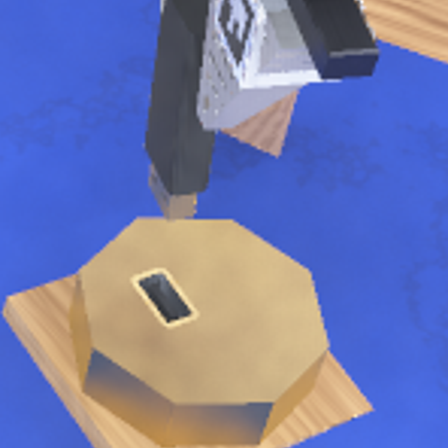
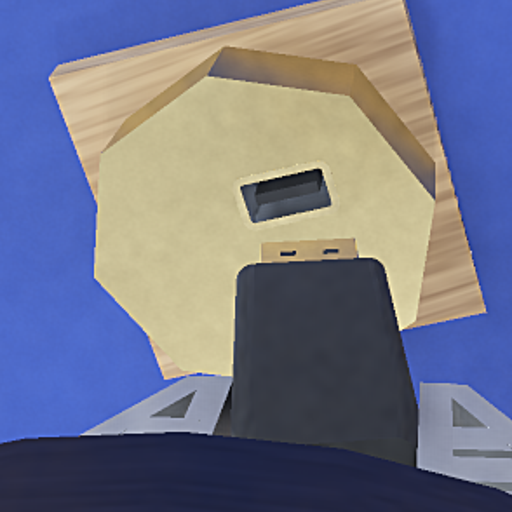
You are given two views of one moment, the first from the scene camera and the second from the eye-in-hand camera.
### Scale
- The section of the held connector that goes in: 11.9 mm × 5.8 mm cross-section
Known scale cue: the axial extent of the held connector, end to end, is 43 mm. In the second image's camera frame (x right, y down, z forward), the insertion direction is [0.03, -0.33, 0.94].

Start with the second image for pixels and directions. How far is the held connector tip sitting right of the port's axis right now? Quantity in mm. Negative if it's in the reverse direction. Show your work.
Tip at [308, 260], port at [286, 195]
Gap along the axis ≈ 21.9 mm
Pushed straight in, it lands at [325, 186]
Its miss has a component of 35.6 px right
Scale that way ≈ 6.87 px/mm
Offset = 35.6 / 6.87 = 5.2 mm
Answer: +5.2
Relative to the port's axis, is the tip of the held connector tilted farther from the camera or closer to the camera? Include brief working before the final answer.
Tip at [308, 260]
30 mm back along its center line: [321, 393]
If it were straight, that would be at [275, 405]
The difference has a component of 19.7 px closer to the camera
At about 8.35 px/mm, that's 19.7 / 8.35 = 2.4 mm
Its rear end leans asin(2.4 / 30) = 5° that way, so its tip points farther from the camera
Answer: farther
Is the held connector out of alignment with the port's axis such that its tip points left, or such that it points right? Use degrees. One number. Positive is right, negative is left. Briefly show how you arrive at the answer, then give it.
Tip at [308, 260]
30 mm back along its center line: [321, 393]
If it were straight, that would be at [275, 405]
The difference has a component of 41.3 px right
At about 9.88 px/mm, that's 41.3 / 9.88 = 4.2 mm
Its rear end leans asin(4.2 / 30) = 8° that way, so its tip points left
Answer: -8
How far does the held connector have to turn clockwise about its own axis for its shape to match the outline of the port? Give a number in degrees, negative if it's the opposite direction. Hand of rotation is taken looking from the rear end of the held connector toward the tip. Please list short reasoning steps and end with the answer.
Across its tip, its midline runs from [261, 262] to [355, 257]
Matched to the port, that would run from [263, 273] to [353, 247]
So it's rolled about 15° clockwise
Answer: -15
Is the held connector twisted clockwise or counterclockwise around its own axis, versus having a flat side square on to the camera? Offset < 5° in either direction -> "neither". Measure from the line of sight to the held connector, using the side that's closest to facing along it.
neither
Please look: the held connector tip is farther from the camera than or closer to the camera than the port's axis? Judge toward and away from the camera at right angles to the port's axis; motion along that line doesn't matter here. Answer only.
closer
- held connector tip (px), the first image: [170, 201]
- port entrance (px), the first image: [164, 297]
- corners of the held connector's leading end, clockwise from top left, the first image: [147, 184], [175, 181], [194, 218], [166, 222]
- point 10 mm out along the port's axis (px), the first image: [174, 263]
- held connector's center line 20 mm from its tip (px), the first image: [182, 116]
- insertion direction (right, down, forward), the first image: [-0.14, 0.55, 0.82]
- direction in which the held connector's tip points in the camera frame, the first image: [-0.06, 0.67, 0.74]
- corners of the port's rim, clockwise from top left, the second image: [239, 186], [321, 167], [332, 205], [252, 223]
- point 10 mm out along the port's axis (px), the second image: [276, 227]
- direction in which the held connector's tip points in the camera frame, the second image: [-0.13, -0.29, 0.95]
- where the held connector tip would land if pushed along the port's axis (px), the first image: [149, 277]
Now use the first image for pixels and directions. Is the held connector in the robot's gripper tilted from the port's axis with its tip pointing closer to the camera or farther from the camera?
closer
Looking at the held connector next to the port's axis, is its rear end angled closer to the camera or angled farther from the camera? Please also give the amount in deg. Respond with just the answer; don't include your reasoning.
7° farther
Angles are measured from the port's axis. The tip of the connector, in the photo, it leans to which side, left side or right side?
right
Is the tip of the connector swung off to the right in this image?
Yes.
